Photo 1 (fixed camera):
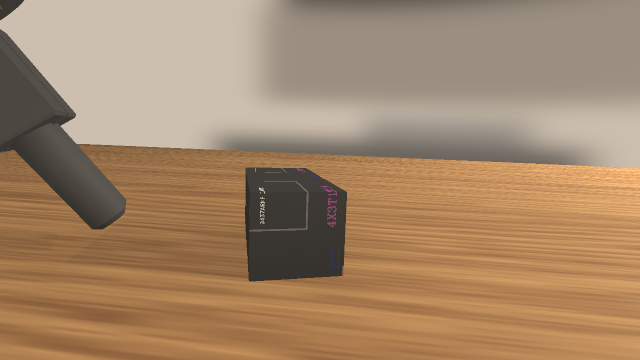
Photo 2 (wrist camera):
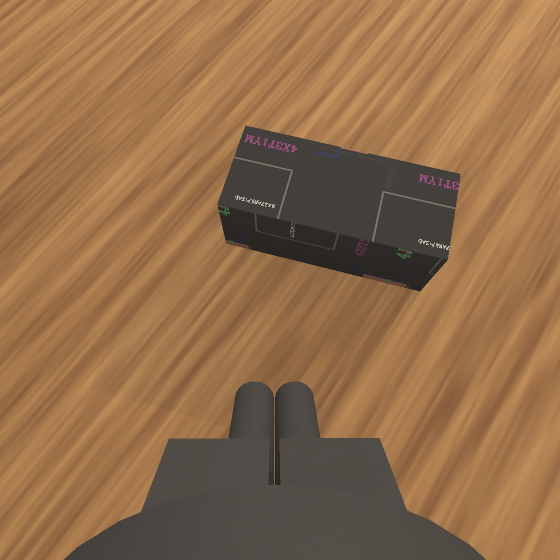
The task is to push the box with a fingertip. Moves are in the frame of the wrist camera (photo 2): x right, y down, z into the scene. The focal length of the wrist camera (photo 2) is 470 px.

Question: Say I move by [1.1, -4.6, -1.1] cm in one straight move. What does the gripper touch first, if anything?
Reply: Nothing

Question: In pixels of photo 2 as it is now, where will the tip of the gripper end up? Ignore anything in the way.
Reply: [311, 245]
